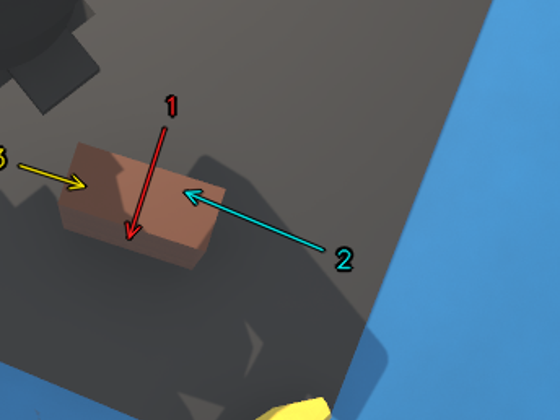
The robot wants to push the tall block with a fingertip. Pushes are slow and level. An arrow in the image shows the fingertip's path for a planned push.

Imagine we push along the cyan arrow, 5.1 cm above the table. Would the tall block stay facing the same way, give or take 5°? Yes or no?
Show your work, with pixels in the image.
The push goes from [323, 250] to [186, 192].
In the image, it goes mostly left.
The center of mass is at [138, 210]. Projected to the push's height, it's at [140, 203].
The push's line passes above the center of mass.
Pushing left, above the center of mass, turns it counterclockwise.
Answer: No
